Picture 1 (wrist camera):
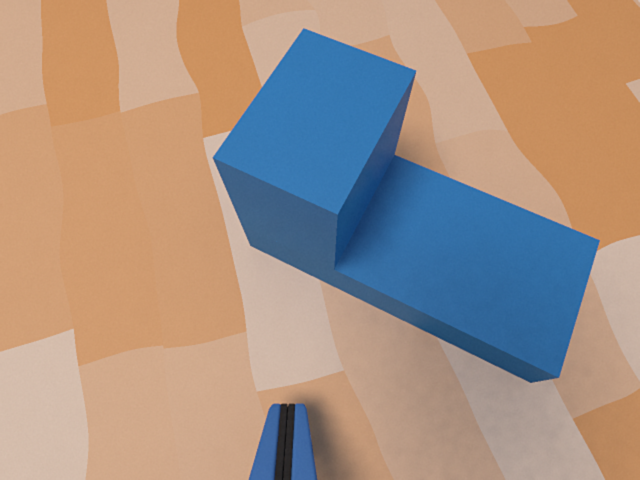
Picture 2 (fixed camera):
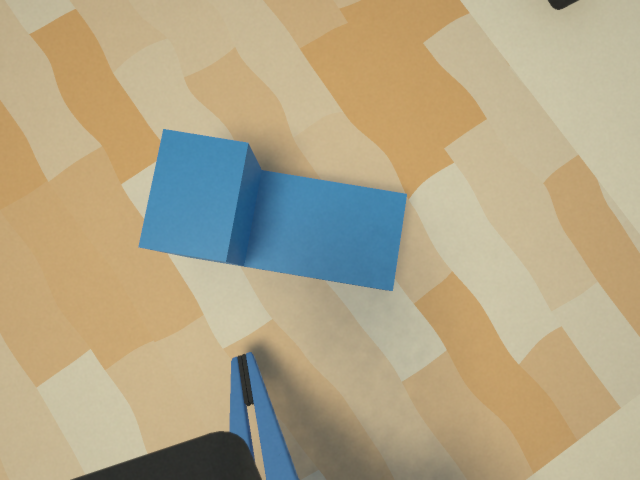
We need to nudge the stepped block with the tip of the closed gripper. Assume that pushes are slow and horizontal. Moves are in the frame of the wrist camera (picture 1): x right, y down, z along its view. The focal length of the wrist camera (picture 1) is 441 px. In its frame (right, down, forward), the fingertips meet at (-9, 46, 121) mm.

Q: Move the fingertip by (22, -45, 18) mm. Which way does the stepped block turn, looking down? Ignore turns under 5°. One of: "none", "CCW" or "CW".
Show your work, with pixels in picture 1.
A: The push goes from (288, 407) to (361, 243).
In picture 1, it goes mostly up.
The center of mass is at (378, 210). Projected to the push's height, it's at (376, 220).
The push's line passes through the center of mass.
Pushing up, through the center of mass, slides it with almost no turn.
Answer: none

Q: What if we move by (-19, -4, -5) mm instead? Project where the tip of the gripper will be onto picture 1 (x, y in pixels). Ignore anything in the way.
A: (216, 399)
